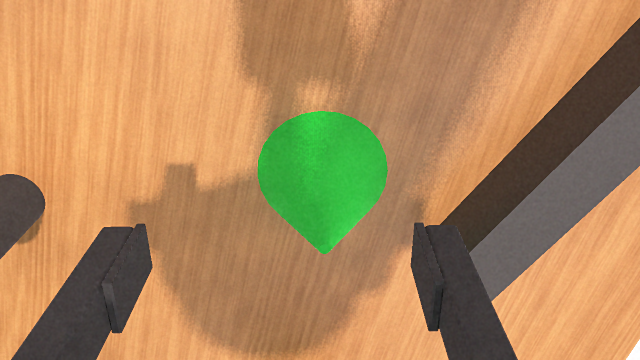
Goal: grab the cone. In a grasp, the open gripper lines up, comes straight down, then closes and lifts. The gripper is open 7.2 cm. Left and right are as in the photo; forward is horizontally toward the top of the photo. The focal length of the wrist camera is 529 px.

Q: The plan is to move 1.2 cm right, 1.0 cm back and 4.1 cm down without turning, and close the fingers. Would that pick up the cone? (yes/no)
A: yes

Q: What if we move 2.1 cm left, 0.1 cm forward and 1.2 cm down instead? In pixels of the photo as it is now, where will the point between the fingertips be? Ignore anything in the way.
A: (212, 219)

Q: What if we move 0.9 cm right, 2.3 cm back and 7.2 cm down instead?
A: (314, 195)

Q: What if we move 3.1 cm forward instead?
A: (277, 139)
